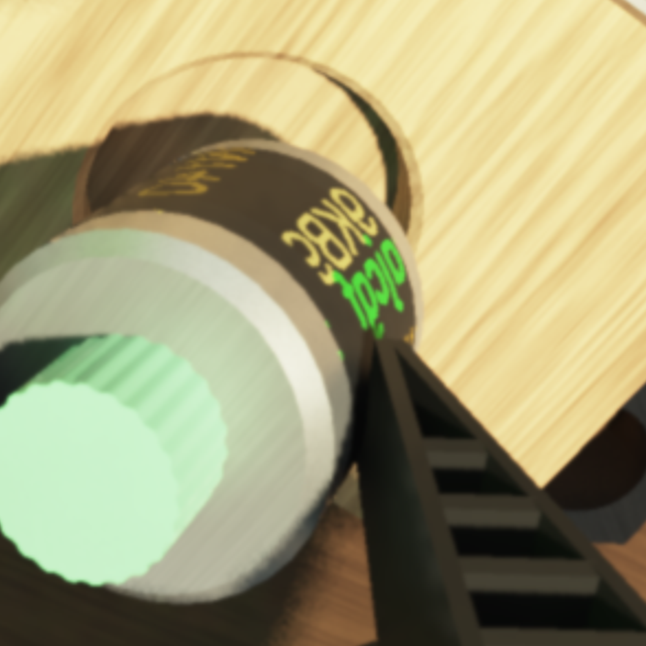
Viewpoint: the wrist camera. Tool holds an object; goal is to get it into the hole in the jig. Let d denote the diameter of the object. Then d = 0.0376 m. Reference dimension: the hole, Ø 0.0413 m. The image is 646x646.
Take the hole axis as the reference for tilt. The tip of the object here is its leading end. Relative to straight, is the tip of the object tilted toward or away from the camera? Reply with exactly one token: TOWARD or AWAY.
AWAY

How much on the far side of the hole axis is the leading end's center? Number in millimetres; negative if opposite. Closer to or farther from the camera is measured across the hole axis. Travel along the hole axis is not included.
+3

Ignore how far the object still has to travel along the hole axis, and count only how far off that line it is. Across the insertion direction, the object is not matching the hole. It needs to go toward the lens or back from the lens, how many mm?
Toward the lens, 3 mm.

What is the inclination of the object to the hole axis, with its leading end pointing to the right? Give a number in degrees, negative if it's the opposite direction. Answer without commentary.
+21

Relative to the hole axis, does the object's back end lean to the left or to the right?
left

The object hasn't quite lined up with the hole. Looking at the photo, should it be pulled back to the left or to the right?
It should be pulled back to the left.

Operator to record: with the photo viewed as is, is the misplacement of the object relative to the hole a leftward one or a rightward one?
Rightward

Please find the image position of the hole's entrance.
x=248, y=217

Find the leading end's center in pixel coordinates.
x=268, y=291

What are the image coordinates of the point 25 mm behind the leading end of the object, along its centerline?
x=193, y=367

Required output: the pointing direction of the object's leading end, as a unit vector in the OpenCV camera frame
[0.38, -0.25, 0.89]

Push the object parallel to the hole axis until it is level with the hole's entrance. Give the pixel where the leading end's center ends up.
x=259, y=239

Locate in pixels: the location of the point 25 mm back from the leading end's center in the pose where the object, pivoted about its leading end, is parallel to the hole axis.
x=287, y=407
